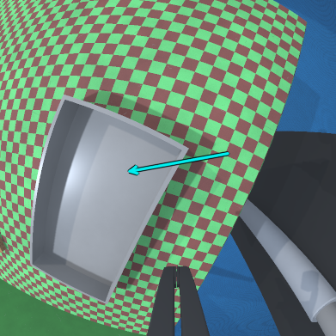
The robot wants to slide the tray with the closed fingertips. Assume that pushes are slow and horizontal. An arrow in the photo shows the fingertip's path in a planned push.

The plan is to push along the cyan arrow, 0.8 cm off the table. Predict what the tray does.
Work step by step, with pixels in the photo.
The push goes from [227, 153] to [129, 171].
In the photo, it goes mostly left.
The center of mass is at [88, 212].
The push's line passes above the center of mass.
Pushing left, above the center of mass, turns it counterclockwise.
Answer: It slides, and turns counterclockwise by about 20° (seen from above).
